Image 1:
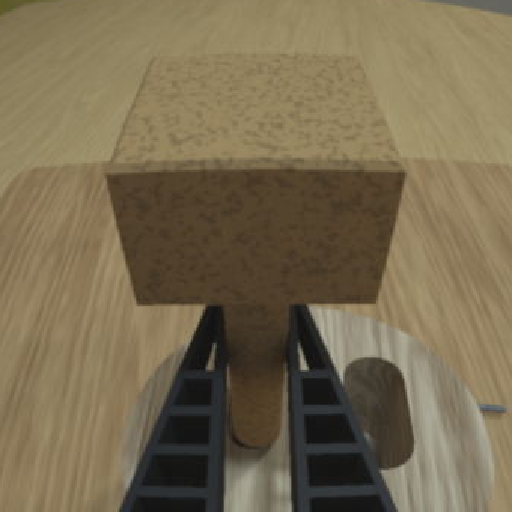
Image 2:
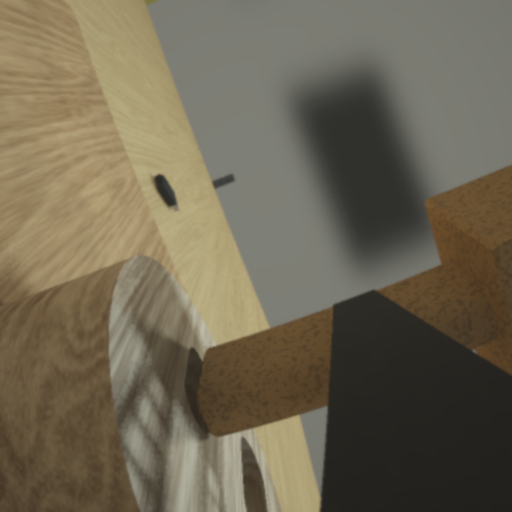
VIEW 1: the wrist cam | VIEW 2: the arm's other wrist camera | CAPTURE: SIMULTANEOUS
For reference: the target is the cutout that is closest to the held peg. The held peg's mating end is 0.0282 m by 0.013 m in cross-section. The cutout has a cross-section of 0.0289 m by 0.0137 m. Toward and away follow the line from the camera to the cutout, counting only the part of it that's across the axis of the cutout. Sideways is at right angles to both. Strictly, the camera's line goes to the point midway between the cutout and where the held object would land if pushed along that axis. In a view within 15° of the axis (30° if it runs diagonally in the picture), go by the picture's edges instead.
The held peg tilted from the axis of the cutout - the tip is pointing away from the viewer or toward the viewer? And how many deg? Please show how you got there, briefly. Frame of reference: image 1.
Tip at [257, 403]
50 mm back along its center line: [256, 278]
If it were straight, that would be at [257, 263]
The difference has a component of 14.3 px toward the viewer
At about 3.02 px/mm, that's 14.3 / 3.02 = 4.7 mm
Its tail end leans asin(4.7 / 50) = 5° that way, so its tip points away from the viewer
=> away, 5°
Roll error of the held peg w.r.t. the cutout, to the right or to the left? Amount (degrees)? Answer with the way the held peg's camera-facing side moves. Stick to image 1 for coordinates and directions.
right, 3°
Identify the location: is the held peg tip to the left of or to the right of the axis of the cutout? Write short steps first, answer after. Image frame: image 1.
Tip at [257, 403], cutout at [252, 406]
Gap along the axis ≈ 2.4 mm
Pushed straight in, it lands at [257, 408]
Its miss has a component of 4.3 px to the right
Scale that way ≈ 3.51 px/mm
Offset = 4.3 / 3.51 = 1.2 mm
=> right
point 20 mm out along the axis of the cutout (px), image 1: [252, 360]
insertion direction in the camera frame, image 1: [0.00, 0.70, 0.72]
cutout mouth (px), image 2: [199, 387]
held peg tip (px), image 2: [210, 390]
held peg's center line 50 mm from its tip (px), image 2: [418, 319]
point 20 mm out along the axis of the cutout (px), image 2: [279, 359]
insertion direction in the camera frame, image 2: [-0.93, 0.36, -0.04]
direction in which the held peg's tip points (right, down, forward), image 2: [-0.94, 0.35, 0.06]
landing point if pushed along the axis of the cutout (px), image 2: [201, 393]
